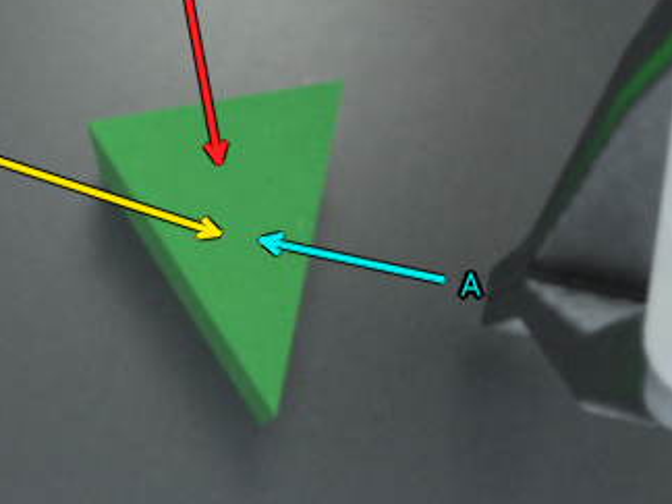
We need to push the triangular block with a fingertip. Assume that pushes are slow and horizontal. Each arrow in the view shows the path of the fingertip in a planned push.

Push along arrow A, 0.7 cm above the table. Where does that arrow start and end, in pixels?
From [442, 279] to [262, 240]

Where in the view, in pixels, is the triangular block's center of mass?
[230, 223]

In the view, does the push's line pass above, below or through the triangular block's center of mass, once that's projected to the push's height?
Through it

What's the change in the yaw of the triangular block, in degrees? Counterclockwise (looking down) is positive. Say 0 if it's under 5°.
0
